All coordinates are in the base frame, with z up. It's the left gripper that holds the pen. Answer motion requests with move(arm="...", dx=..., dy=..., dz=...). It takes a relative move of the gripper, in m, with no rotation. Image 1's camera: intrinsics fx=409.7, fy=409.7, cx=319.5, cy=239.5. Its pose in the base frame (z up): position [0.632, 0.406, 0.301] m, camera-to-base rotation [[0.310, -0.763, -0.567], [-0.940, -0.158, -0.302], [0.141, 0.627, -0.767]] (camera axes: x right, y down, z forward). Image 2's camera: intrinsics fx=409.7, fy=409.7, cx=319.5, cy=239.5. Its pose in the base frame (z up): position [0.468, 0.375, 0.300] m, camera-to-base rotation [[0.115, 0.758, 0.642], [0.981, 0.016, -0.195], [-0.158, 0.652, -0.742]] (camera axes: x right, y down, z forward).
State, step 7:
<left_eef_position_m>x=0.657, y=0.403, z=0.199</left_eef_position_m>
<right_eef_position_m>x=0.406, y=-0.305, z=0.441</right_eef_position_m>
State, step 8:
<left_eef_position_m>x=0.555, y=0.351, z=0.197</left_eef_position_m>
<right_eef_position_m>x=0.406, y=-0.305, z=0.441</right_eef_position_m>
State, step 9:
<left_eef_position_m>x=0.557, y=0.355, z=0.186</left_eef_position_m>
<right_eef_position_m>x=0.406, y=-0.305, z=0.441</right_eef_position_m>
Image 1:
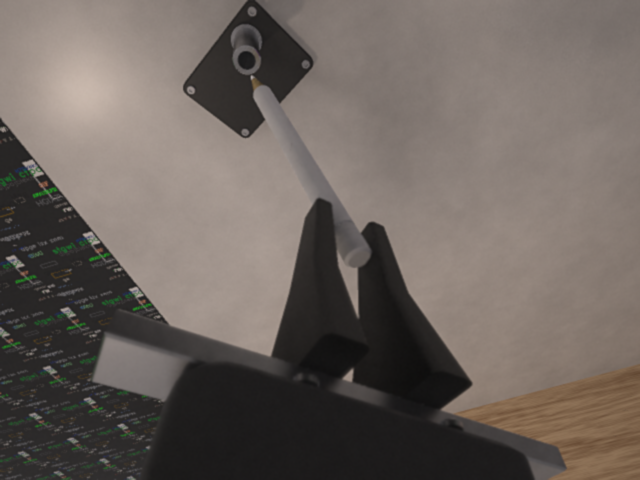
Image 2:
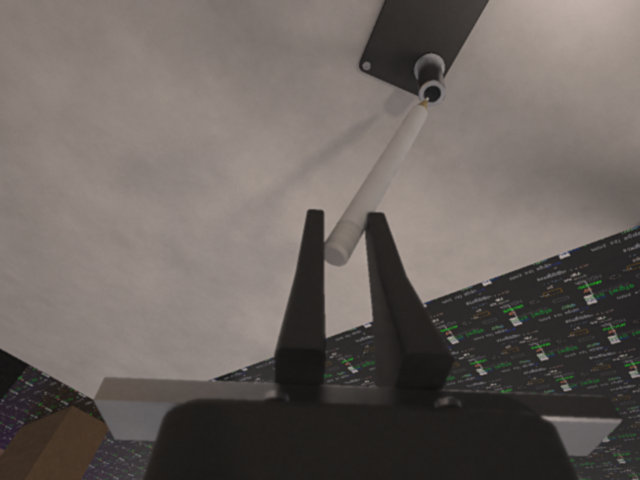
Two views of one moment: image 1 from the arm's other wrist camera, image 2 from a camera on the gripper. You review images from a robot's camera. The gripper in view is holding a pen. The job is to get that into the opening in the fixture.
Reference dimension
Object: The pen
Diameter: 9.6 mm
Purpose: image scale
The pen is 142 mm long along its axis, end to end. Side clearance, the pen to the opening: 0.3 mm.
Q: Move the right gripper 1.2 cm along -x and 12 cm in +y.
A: move(arm="right", dx=-0.012, dy=0.120, dz=0.000)
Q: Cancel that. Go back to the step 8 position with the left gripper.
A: move(arm="left", dx=-0.002, dy=-0.004, dz=0.011)
